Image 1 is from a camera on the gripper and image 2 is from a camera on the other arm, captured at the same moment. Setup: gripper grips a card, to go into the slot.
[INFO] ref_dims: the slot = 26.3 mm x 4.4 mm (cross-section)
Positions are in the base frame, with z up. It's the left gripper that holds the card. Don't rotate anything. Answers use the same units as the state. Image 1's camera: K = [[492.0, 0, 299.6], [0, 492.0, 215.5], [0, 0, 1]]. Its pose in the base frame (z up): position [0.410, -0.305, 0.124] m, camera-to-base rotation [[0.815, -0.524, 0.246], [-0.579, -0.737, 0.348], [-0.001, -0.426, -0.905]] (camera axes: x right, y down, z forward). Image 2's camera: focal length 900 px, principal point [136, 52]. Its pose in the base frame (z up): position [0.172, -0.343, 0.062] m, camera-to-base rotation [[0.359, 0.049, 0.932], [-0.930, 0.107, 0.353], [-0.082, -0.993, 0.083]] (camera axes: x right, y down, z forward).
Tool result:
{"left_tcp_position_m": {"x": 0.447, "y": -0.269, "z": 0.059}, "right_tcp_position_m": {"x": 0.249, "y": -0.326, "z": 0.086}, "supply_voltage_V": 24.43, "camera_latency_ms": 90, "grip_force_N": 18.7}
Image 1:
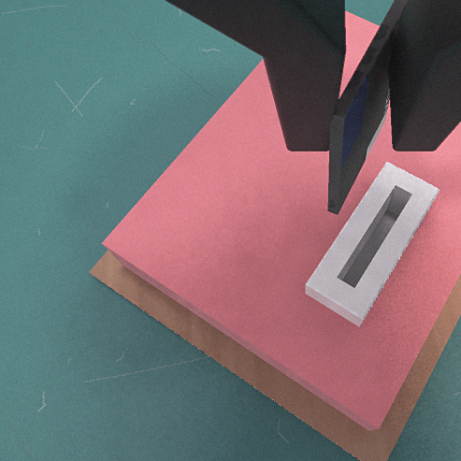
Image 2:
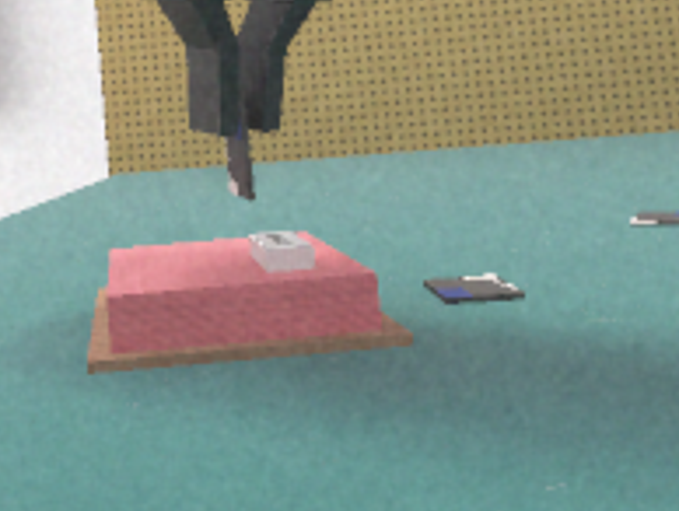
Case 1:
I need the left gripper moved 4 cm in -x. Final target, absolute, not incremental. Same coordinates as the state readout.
{"x": 0.407, "y": -0.269, "z": 0.059}

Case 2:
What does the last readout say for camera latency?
90 ms
